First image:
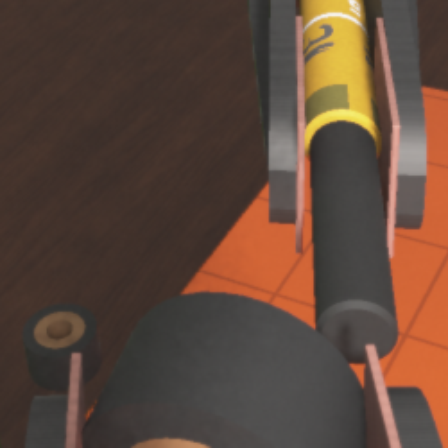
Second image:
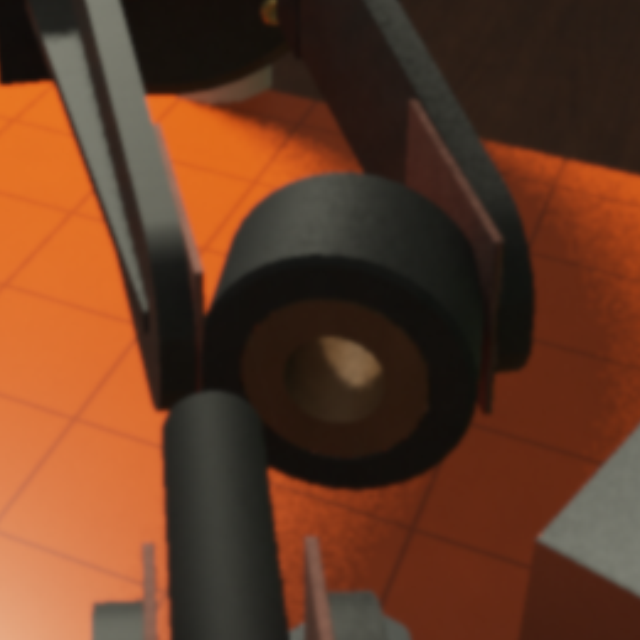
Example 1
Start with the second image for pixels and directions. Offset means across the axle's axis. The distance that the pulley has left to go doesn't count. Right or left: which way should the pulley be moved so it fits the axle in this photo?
left
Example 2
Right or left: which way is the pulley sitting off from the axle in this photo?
right
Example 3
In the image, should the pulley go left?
Yes
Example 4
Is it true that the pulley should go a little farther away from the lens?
No
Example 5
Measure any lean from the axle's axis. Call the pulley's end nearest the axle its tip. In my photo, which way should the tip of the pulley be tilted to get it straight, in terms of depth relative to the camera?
Away from the camera
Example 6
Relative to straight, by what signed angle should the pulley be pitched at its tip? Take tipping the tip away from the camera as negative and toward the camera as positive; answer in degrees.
-2.8°
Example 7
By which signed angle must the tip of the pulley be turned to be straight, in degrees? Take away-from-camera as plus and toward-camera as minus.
+2.8°
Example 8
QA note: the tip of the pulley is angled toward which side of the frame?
Left
